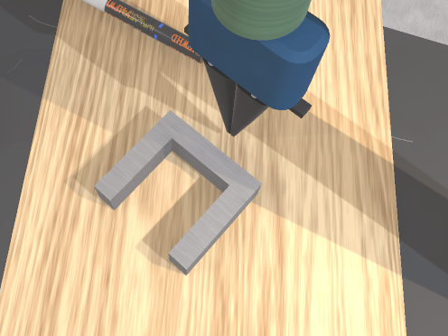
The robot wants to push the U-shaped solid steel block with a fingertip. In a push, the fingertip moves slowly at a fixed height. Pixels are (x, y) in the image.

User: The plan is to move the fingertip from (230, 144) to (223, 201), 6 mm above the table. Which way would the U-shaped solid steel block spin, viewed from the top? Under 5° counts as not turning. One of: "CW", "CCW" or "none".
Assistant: CW
